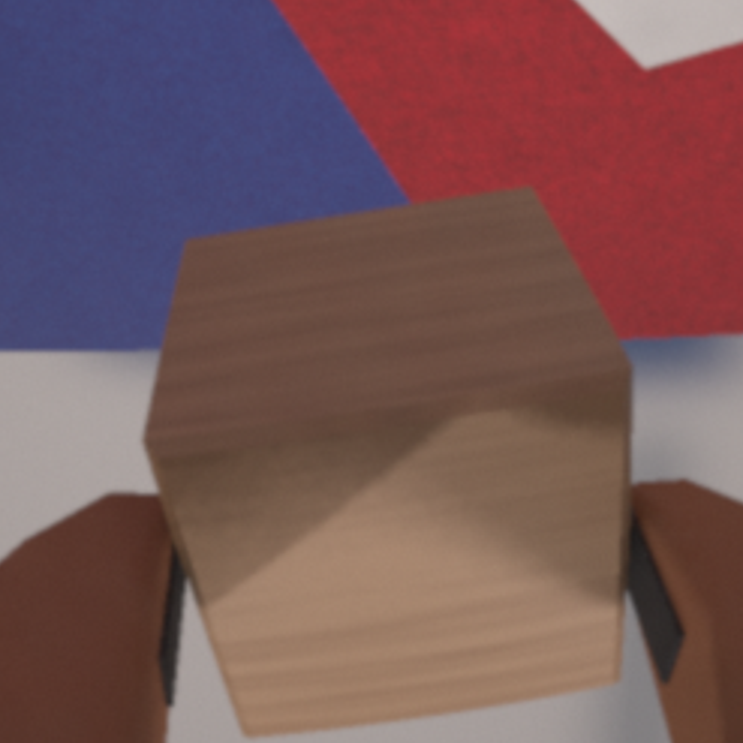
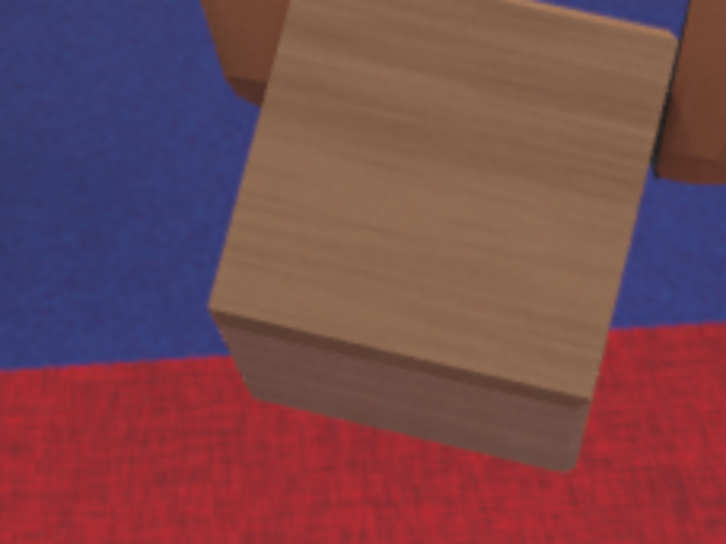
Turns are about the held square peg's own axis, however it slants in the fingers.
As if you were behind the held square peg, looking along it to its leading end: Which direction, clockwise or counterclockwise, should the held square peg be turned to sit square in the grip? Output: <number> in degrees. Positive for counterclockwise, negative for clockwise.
-9
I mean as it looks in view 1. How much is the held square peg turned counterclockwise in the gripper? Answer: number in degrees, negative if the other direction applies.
9
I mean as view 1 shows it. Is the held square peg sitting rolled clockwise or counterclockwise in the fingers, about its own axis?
Counterclockwise
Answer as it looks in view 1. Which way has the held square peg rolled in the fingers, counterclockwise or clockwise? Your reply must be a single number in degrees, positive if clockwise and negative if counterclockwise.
-9
